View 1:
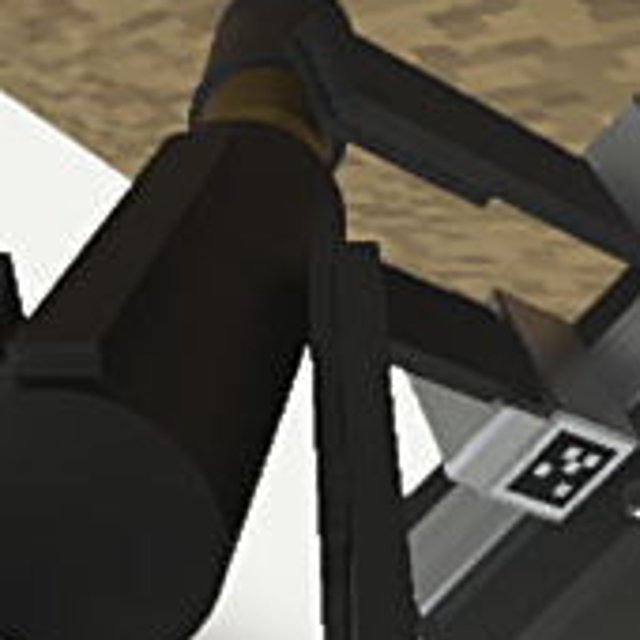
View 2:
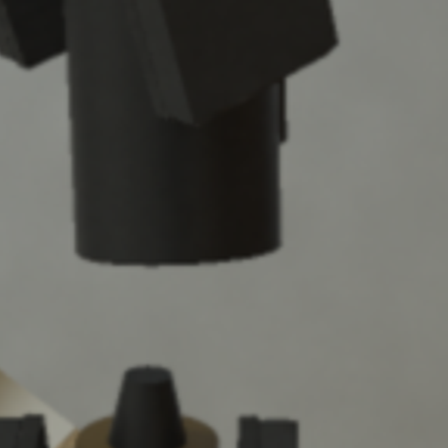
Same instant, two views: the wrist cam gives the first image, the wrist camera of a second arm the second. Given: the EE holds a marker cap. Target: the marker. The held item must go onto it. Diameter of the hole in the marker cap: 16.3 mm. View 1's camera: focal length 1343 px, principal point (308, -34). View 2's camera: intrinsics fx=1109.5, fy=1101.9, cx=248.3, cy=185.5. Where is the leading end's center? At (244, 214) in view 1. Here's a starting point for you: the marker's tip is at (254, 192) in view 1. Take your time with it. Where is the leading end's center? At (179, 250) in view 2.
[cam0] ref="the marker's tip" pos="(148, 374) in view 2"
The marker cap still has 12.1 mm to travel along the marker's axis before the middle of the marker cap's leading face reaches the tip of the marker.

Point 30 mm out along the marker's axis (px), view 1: (223, 344)
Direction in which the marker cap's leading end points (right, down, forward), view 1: [0.18, -0.24, 0.95]
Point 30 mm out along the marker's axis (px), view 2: (152, 66)
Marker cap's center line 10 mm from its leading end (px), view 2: (175, 147)
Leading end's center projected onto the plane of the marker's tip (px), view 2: (177, 367)
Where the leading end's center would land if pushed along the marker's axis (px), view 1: (255, 163)
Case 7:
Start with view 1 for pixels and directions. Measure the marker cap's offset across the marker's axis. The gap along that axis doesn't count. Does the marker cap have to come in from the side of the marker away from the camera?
No
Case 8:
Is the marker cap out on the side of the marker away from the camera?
No
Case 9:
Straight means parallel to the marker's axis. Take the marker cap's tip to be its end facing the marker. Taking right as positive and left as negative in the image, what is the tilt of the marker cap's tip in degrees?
7.6°
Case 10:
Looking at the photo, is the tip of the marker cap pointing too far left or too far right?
It's pointing too far right.
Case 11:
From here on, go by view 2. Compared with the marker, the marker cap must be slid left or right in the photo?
Left
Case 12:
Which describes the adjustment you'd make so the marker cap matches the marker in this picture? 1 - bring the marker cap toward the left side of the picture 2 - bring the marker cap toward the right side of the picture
1
